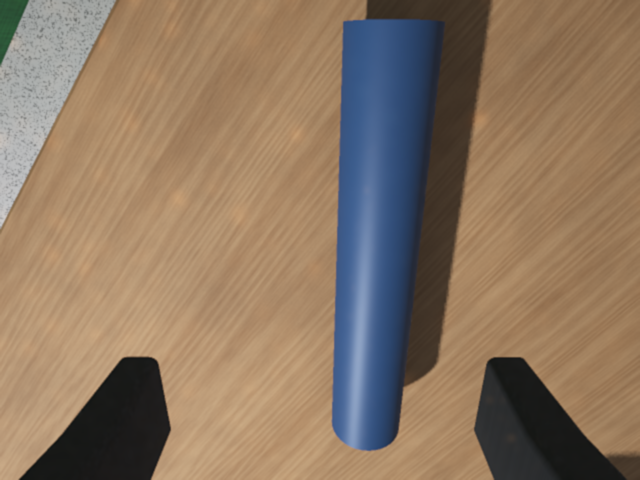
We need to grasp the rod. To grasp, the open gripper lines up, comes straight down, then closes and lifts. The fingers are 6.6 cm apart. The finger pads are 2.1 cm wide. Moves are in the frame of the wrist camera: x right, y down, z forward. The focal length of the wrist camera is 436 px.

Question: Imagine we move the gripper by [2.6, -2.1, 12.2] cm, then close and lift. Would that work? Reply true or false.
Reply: true

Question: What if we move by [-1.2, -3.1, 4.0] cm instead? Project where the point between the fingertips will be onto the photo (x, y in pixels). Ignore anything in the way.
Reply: [280, 248]

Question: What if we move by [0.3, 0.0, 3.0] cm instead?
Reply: [332, 358]

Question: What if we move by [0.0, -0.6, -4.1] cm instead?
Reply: [324, 472]

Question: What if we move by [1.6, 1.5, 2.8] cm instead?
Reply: [380, 414]

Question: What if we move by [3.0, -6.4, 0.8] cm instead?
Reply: [452, 103]
